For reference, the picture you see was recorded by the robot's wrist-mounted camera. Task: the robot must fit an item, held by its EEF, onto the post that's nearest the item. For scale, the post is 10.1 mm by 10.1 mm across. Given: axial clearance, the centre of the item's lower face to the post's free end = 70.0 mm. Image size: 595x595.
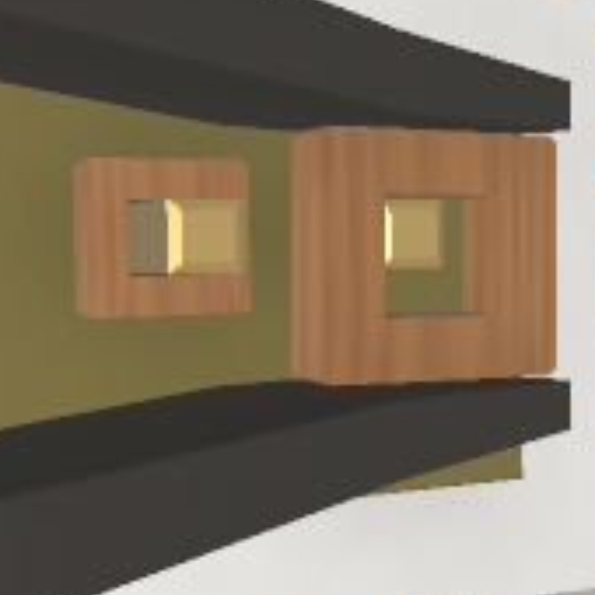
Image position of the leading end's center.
[407, 255]
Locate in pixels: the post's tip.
[209, 235]
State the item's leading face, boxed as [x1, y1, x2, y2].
[288, 131, 516, 379]
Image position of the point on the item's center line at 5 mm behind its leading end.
[427, 255]
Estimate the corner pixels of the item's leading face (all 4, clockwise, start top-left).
[288, 131], [516, 141], [516, 369], [288, 379]
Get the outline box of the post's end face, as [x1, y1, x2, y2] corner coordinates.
[181, 209, 237, 262]
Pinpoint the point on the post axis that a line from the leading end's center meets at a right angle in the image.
[394, 228]
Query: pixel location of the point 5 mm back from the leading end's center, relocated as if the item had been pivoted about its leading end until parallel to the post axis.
[427, 255]
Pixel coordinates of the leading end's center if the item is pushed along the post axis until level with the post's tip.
[219, 255]
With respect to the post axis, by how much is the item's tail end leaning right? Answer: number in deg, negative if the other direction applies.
0
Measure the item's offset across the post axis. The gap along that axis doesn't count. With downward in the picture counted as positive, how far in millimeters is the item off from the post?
+3 mm
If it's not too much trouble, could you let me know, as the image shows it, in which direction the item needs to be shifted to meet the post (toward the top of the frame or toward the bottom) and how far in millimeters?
Toward the top of the frame, 3 mm
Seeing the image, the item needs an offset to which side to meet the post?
The left
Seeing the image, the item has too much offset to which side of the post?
The right
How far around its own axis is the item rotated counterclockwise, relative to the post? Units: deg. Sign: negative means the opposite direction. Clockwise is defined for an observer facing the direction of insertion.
-1
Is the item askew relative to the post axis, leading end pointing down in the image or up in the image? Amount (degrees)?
0°
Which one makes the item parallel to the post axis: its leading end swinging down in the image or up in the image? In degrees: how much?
0°
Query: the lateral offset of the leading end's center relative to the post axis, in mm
3
